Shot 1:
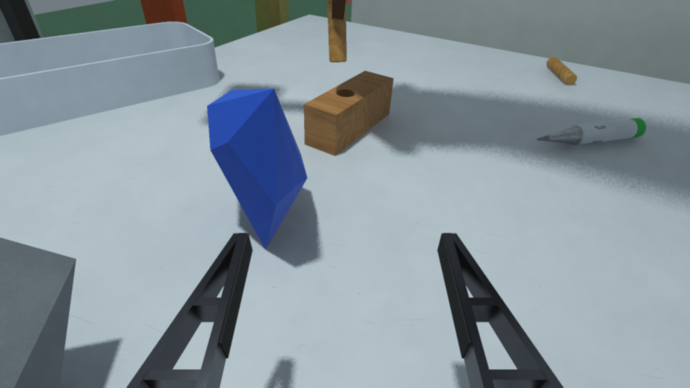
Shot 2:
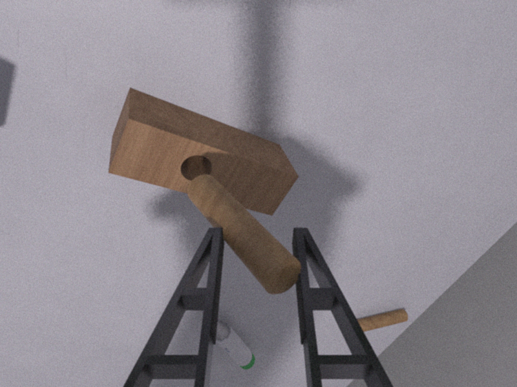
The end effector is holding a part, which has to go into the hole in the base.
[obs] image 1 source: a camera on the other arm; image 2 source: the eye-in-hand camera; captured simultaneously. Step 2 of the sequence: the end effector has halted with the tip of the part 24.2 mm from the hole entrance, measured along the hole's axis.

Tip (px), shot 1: [338, 62]
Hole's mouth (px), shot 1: [345, 93]
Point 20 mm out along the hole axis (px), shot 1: [346, 68]
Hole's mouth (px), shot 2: [196, 168]
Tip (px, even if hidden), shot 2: [201, 187]
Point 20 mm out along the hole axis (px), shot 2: [202, 193]
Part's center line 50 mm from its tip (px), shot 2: [266, 258]
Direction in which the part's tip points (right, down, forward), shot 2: [-0.53, -0.46, 0.71]
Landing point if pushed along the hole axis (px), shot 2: [194, 156]
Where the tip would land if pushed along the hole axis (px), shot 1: [337, 92]
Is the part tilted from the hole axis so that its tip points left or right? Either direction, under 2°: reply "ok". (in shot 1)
Right
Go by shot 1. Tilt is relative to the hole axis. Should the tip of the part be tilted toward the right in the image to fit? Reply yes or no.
no
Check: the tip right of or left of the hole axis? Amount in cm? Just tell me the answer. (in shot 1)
Left, 0.7 cm
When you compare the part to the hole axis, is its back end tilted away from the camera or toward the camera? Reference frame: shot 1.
Away
